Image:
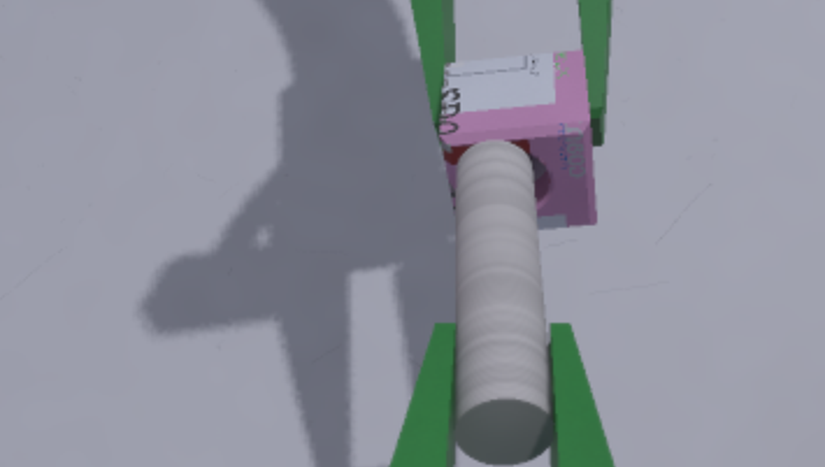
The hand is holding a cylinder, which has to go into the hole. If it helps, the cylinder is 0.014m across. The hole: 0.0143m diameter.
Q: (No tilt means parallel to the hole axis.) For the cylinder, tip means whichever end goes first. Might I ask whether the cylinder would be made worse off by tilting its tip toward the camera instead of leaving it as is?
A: No
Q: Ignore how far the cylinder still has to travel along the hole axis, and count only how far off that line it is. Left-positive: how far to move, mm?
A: -3.7 mm
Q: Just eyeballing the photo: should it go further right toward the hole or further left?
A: It should go further right.
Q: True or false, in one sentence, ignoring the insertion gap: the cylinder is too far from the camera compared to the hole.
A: False, it is not too far from the camera.
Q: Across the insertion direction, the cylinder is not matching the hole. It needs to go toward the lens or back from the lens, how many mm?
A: Back from the lens, 10.2 mm.
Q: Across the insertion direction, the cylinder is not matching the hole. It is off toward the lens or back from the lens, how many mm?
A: Toward the lens, 10.2 mm.
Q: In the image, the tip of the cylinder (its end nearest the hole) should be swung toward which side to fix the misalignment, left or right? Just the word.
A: right
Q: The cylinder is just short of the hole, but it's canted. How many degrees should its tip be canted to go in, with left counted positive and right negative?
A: -2°
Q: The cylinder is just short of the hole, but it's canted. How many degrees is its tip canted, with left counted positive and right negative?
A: +2°
